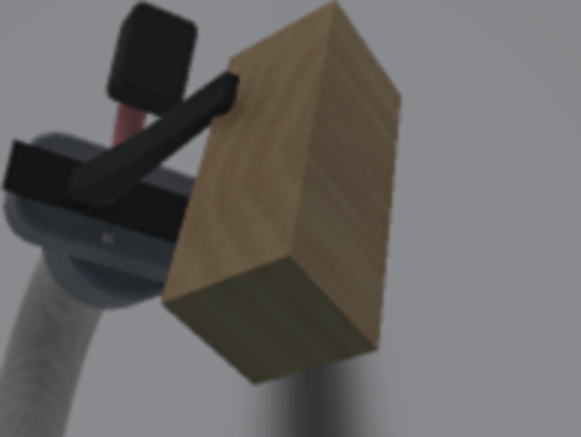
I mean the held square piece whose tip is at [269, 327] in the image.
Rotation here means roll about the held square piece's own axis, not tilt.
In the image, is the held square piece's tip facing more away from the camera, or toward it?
Toward
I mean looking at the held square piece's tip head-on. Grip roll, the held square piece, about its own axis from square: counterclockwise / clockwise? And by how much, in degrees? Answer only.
Clockwise, 25.1 degrees
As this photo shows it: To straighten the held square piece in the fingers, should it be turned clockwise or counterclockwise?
Counterclockwise
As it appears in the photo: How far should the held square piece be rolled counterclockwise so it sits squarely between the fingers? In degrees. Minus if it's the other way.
25.1
